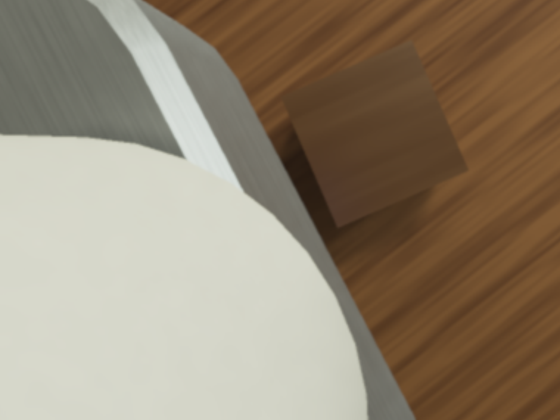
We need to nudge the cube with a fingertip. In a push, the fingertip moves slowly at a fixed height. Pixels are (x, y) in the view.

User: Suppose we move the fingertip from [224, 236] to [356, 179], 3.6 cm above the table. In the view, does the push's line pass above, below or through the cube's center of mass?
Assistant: Below it

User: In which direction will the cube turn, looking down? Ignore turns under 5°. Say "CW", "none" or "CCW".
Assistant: CCW
